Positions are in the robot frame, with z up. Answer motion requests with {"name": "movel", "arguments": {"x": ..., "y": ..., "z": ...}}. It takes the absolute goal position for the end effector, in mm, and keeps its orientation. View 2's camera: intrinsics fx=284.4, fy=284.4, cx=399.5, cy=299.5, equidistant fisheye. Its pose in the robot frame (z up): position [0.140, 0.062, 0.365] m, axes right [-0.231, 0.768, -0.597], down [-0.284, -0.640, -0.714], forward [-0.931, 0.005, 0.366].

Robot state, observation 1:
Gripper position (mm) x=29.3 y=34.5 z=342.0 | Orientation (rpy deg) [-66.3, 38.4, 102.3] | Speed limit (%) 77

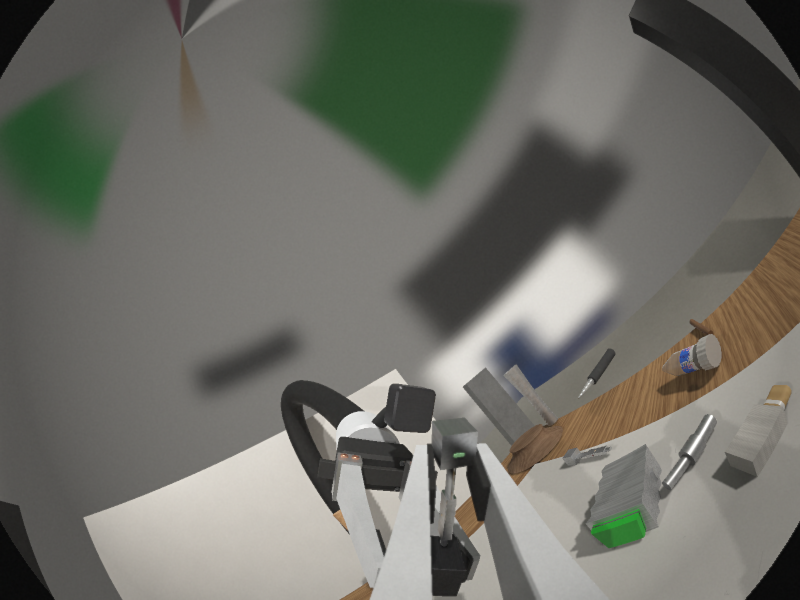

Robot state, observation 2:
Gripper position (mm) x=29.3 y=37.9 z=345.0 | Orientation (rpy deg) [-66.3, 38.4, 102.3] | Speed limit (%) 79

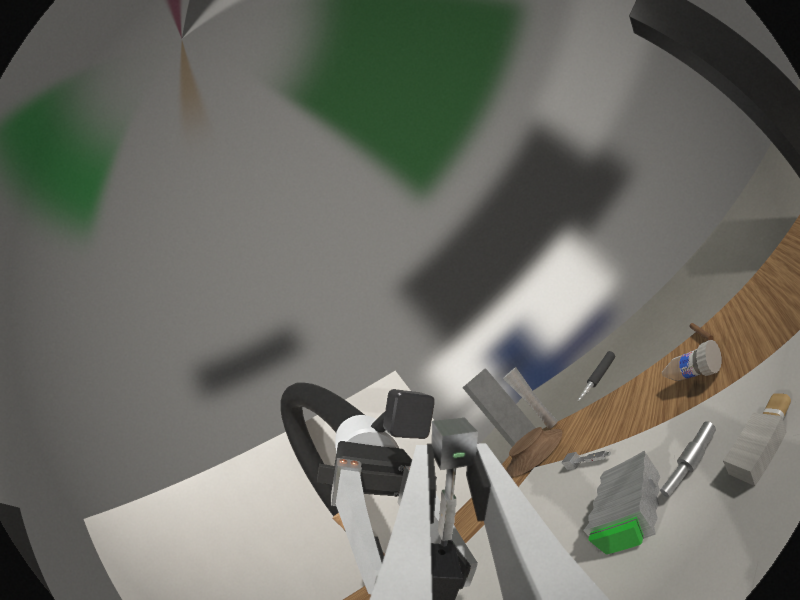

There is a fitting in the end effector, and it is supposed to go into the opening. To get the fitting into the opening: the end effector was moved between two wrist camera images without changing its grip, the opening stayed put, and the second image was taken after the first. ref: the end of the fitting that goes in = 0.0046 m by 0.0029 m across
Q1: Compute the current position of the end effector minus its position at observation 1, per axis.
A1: x=0.0 y=3.4 z=3.0

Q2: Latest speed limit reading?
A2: 79%

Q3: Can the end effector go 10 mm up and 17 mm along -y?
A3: {"name": "movel", "arguments": {"x": 29.3, "y": 20.9, "z": 355.0}}
